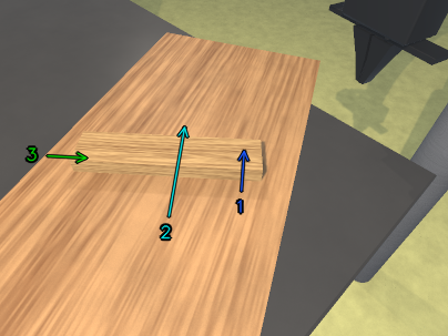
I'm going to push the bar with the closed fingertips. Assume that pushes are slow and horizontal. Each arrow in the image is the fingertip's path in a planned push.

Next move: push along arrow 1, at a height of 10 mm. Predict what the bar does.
It slides, and turns counterclockwise by about 20° (seen from above).
